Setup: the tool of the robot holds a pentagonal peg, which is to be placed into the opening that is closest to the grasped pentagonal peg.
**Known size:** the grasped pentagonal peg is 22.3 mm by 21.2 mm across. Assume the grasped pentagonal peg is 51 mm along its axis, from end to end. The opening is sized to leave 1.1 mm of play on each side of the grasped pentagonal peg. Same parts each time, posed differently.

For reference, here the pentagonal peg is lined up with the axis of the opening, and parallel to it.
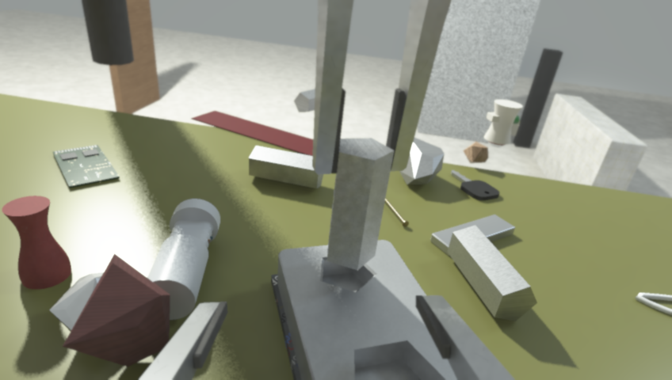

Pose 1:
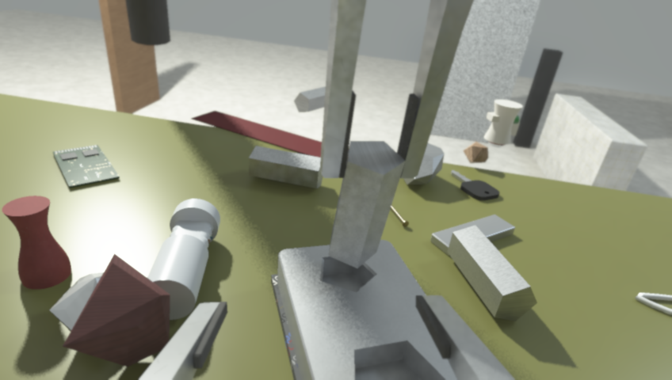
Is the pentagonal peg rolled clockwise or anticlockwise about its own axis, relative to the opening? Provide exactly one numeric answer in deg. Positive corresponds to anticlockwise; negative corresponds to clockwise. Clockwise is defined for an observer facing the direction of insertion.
-3
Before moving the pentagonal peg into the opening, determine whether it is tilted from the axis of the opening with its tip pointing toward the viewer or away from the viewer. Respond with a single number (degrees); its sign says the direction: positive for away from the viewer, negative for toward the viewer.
11
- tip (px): (350, 247)

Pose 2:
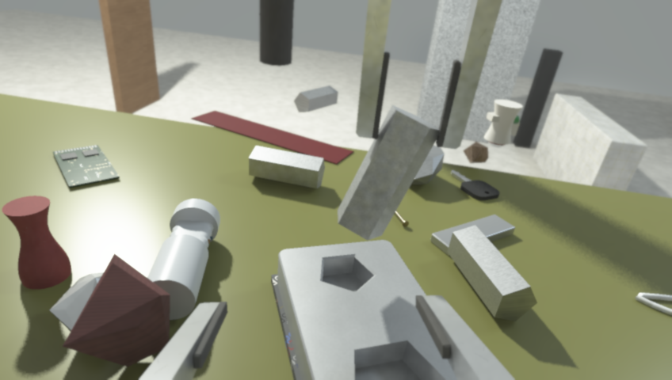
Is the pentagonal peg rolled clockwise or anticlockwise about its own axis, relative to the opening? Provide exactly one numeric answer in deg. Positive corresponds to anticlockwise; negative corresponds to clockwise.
0
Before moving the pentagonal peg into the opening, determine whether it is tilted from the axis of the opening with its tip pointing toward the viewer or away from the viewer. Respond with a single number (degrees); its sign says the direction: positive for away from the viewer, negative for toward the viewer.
-10
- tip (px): (357, 225)

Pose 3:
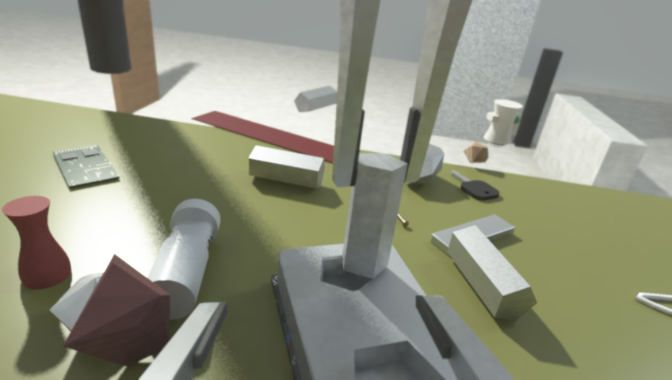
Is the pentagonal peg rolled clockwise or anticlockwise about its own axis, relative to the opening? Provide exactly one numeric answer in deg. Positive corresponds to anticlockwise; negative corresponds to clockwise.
2
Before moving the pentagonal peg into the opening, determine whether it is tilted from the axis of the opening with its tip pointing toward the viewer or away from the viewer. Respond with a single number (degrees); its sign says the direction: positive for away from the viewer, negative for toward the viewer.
-5
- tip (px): (363, 263)

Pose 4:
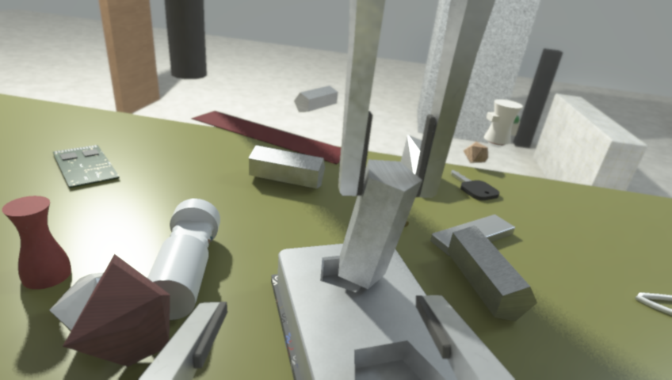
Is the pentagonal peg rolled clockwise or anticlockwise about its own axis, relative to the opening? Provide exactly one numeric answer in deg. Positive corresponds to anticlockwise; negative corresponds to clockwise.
-1
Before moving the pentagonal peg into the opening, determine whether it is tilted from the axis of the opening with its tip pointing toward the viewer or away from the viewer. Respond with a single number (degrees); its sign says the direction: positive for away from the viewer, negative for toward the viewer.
4
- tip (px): (359, 269)

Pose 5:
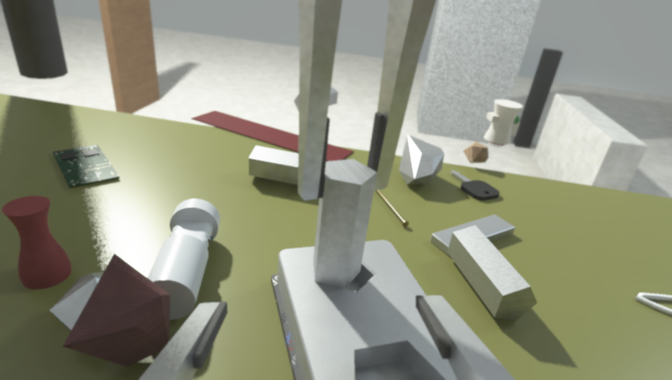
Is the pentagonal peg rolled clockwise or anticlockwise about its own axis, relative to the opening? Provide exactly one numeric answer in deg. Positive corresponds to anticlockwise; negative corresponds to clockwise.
7
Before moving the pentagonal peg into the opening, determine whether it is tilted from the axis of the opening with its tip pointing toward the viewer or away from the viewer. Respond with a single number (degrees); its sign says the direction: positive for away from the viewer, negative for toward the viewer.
1
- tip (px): (334, 271)

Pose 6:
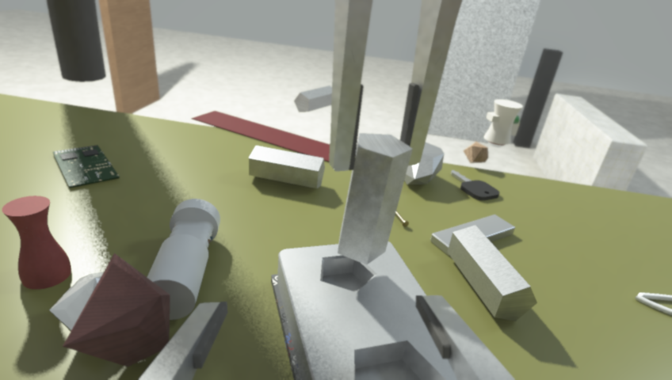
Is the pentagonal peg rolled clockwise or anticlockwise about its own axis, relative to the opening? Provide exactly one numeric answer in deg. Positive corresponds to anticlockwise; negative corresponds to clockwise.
-4
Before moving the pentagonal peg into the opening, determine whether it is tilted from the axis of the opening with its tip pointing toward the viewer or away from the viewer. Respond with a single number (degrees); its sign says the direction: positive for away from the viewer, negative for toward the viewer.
1
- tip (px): (359, 247)
